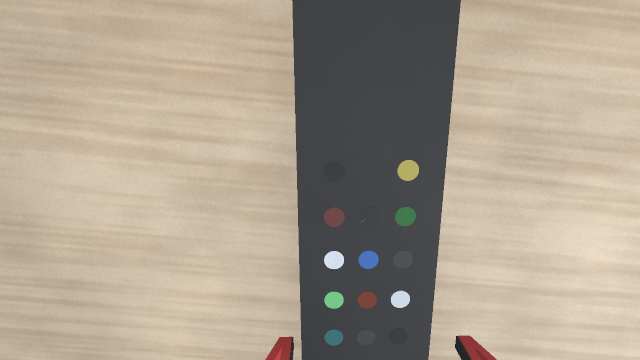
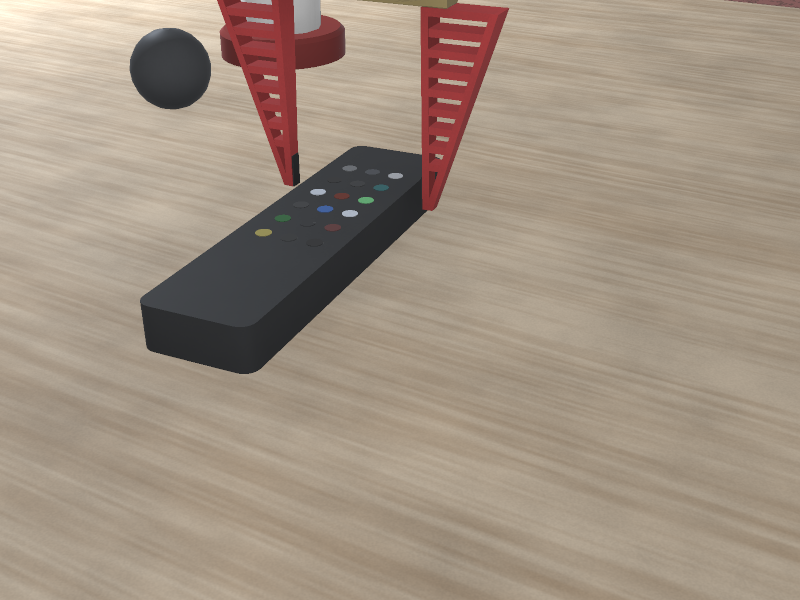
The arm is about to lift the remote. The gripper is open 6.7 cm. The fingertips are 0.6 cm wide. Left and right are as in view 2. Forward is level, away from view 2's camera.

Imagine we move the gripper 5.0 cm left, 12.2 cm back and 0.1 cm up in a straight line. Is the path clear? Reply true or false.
true
